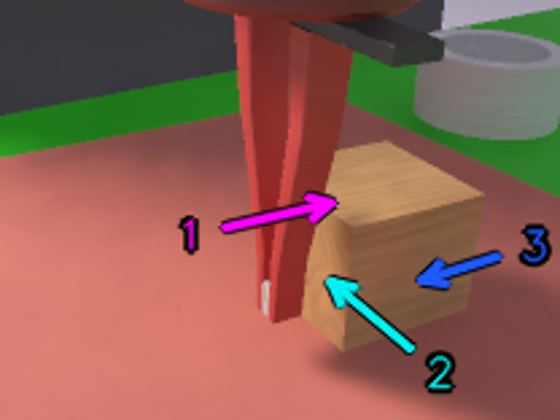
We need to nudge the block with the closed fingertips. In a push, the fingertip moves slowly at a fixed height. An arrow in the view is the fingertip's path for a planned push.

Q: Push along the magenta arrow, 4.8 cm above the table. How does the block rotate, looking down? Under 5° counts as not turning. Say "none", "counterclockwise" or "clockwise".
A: none
